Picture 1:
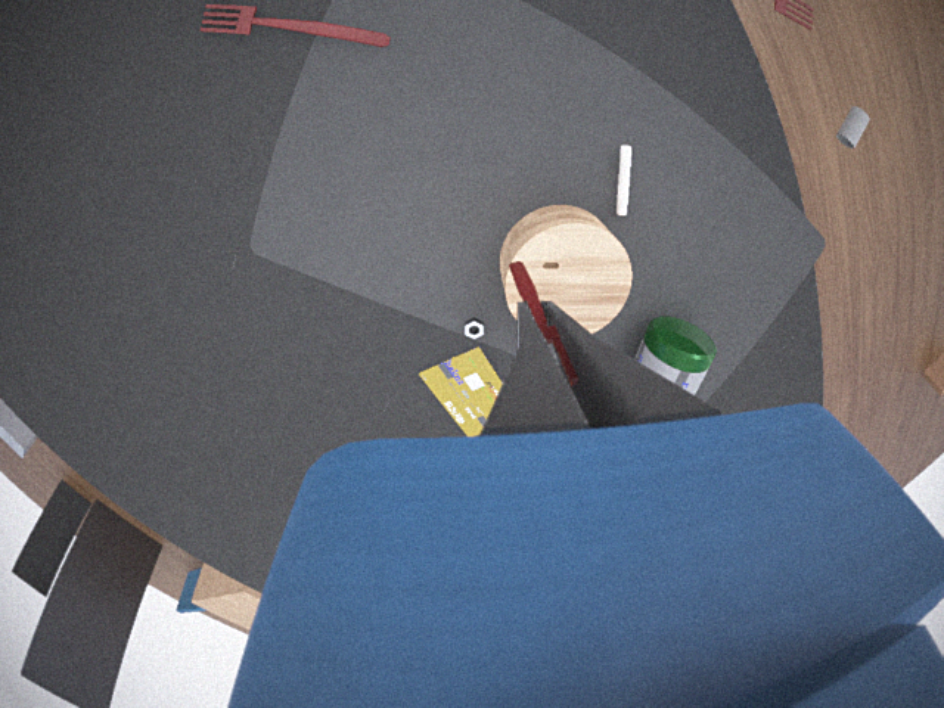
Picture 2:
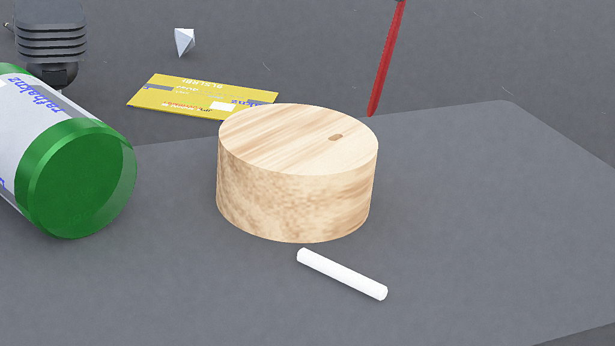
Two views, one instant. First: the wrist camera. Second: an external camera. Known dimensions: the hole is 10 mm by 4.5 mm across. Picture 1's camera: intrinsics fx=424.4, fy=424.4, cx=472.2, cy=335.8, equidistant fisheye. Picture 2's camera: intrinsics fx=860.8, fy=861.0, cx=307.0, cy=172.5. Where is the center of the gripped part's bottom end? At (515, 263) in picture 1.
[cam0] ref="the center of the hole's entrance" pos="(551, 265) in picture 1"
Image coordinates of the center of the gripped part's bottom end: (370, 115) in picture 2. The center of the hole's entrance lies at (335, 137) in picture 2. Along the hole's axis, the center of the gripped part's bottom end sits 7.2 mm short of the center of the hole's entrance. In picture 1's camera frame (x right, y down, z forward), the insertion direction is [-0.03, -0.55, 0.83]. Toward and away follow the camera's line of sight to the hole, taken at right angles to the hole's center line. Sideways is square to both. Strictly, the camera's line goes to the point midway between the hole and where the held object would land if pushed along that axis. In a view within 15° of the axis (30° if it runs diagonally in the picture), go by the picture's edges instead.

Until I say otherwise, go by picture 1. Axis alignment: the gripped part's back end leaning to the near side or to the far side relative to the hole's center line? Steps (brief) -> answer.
If it were straight, the gripped part would be seen about 25° from end-on
It's seen about 17° from end-on
Its back end leans 25 - 17 = 8° to the near side, so its leading end points to the far side
=> near side
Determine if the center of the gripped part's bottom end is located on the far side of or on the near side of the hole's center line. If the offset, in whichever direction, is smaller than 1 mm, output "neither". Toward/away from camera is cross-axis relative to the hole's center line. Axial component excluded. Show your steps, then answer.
Picture 1: leading end at (515, 263), hole at (551, 265)
Picture 2: leading end at (370, 115), hole at (335, 137)
Let g be the gap along the axis, d the offset away from picture 1's camera, and s the offset to the right in picture 1
s ≈ -18.7 mm
In picture 1 it looks -10.0 mm out along the axis: 0.45 g + 0.89 d + 0.07 s = -10.0
In picture 2 it looks 13.5 mm out along the axis: 0.9 g + 0.08 d - 0.43 s = 13.5
Solving: g = 7.3 mm, d = -13.4 mm
=> near side
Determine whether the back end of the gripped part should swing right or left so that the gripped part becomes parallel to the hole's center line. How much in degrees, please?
3° left
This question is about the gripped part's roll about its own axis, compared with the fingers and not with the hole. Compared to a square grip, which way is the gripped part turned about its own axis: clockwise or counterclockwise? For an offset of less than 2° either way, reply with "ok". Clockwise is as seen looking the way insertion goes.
counterclockwise
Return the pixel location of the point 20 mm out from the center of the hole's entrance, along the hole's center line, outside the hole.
(558, 280)
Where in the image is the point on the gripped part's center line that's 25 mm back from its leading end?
(521, 276)
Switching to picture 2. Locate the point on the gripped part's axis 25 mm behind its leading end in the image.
(382, 72)
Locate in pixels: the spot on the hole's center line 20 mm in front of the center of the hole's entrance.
(339, 101)
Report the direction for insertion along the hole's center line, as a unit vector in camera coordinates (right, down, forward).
[-0.09, 0.87, 0.48]
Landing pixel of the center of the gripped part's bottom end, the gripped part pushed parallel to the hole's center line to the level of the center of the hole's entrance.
(368, 127)
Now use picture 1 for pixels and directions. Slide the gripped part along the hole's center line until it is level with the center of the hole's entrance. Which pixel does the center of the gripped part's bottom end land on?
(513, 258)
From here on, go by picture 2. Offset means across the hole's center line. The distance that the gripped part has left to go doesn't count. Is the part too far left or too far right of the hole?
right
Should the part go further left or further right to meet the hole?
left
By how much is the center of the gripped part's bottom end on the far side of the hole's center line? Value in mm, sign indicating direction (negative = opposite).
16.3
